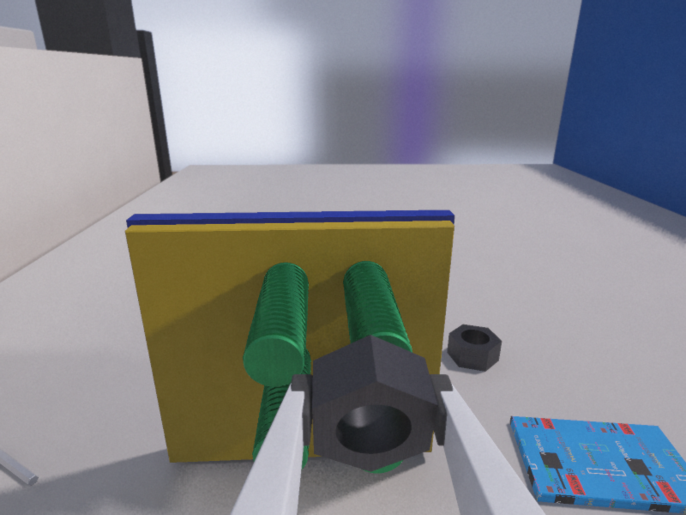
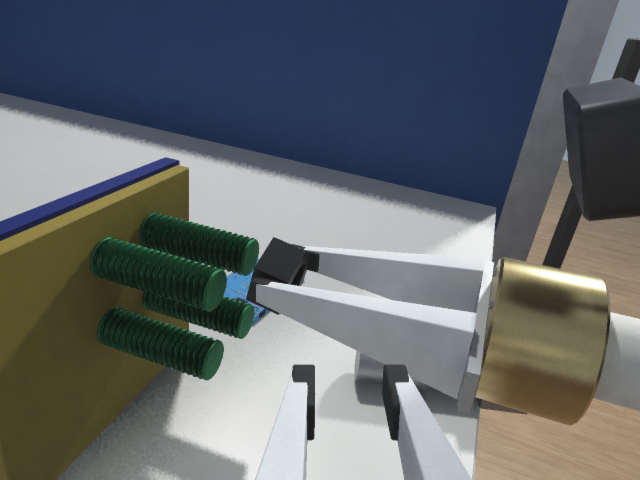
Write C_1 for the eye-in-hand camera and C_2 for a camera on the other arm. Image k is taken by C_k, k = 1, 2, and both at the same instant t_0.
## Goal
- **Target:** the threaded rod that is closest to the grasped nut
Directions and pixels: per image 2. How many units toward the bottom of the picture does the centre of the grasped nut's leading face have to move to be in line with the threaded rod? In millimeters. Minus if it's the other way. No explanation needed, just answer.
-4.2
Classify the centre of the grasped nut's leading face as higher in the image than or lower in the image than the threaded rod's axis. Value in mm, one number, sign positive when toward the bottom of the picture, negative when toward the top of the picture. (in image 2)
4.2
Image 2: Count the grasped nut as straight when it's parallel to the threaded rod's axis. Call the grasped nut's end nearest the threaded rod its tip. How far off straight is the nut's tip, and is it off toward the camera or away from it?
4.7°, toward the camera
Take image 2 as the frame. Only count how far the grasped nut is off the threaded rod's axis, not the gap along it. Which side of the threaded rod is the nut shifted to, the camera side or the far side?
The camera side, 5.9 mm.
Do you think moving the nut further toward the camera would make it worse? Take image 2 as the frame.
Yes
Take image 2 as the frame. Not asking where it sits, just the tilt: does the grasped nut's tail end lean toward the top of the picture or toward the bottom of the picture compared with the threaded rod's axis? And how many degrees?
8.5 degrees down
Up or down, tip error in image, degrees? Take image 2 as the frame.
Up 8.5°
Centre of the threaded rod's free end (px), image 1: [383, 359]
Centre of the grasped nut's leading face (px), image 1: [367, 381]
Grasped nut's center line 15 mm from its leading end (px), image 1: [372, 416]
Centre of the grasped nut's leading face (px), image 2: [264, 268]
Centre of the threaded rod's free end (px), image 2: [251, 257]
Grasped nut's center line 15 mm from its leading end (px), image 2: [287, 279]
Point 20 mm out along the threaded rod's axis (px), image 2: [282, 266]
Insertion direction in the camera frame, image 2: [-0.94, -0.24, 0.23]
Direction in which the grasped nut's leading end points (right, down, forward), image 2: [-0.90, -0.39, 0.16]
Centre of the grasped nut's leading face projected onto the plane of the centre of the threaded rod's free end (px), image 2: [246, 263]
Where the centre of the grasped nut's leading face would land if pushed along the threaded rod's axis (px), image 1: [364, 361]
